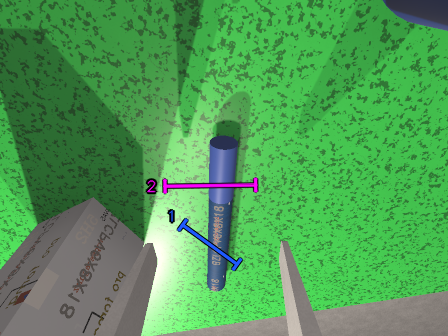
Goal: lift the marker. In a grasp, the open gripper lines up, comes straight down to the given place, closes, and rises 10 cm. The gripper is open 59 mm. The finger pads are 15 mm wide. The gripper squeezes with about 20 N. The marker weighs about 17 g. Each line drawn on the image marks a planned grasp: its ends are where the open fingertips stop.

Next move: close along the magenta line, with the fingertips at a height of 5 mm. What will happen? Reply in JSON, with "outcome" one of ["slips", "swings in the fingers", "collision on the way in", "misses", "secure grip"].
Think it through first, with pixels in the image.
Open fingertips: (165, 186) and (255, 185)
Way in: clear.
The fingers overlap it by 11 mm from their tips.
Width at the pads: 15 mm
Once gripped, the pads press on it head-on.
Weight: about 17 g
Center of mass: (219, 226), 33 mm horizontally from the middle of where it's gripped
The pads can hold that.
Answer: {"outcome": "secure grip"}
